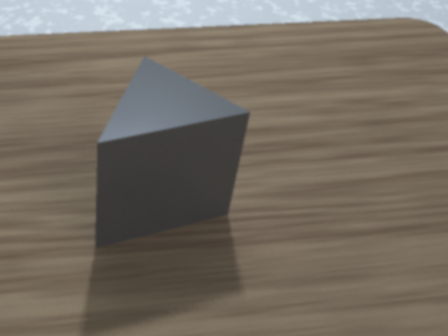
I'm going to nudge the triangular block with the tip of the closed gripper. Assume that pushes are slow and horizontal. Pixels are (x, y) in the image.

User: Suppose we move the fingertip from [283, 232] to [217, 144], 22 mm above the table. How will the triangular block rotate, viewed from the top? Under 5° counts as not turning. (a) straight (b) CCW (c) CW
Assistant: b
